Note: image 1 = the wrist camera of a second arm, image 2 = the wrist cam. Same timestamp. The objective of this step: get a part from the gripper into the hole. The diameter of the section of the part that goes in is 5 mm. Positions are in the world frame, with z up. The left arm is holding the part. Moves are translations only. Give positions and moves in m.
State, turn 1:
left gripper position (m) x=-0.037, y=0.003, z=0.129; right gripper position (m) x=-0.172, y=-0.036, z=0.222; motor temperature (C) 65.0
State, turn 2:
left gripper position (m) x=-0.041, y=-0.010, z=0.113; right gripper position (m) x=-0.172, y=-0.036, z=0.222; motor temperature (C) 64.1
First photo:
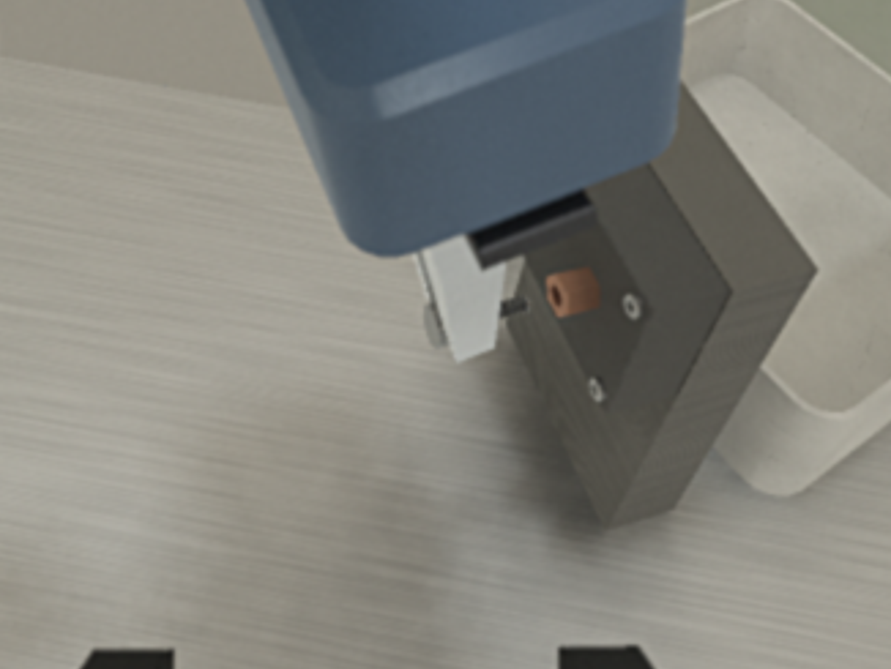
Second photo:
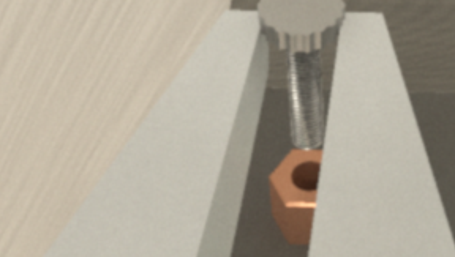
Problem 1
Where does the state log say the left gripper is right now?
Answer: x=-0.041, y=-0.010, z=0.113
